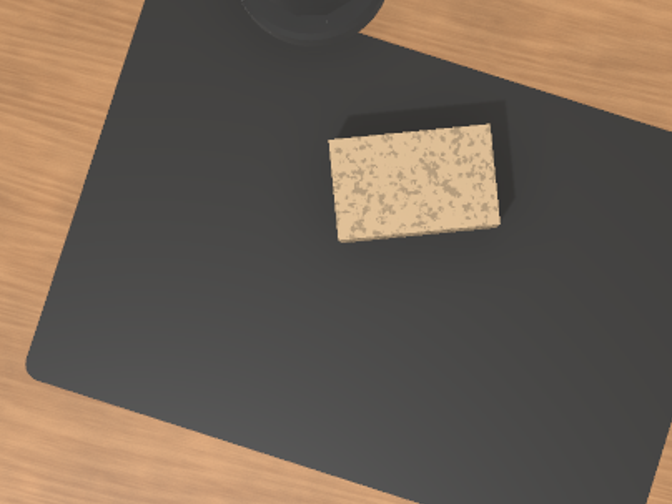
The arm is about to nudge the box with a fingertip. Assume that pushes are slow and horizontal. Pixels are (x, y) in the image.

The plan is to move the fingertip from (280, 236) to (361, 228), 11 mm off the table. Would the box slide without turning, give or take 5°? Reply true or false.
false
